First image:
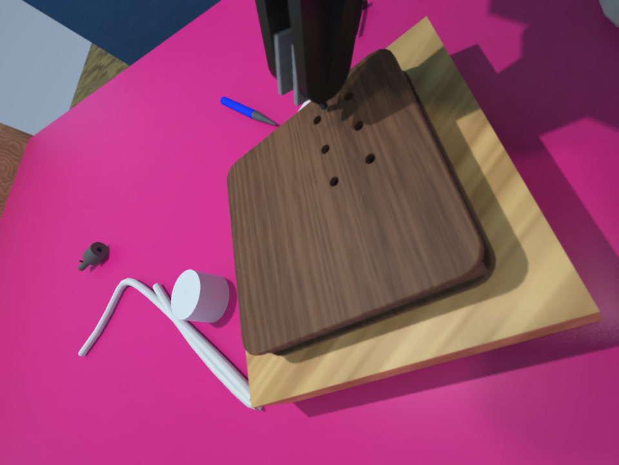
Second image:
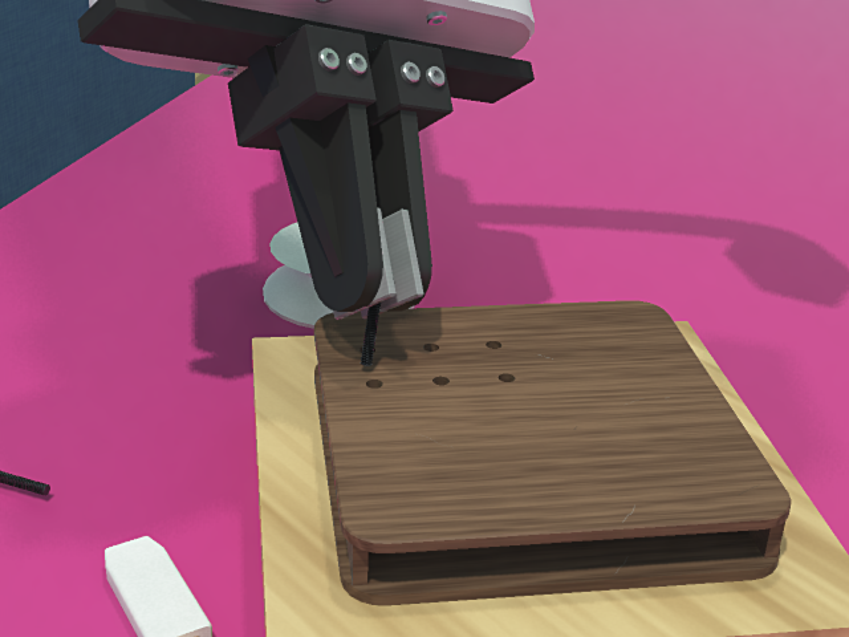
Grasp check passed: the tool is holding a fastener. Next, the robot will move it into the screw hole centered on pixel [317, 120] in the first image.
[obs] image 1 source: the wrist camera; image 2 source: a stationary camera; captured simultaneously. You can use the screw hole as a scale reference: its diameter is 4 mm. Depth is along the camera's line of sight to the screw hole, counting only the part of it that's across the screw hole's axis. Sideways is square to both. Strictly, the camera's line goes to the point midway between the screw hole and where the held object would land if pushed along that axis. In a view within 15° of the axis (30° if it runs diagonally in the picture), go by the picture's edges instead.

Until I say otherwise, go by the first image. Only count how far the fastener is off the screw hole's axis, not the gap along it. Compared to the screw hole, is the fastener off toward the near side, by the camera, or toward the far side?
Toward the near side, 0.9 mm.
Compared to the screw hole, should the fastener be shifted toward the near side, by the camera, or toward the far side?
Toward the far side, 0.9 mm.
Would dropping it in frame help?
Yes
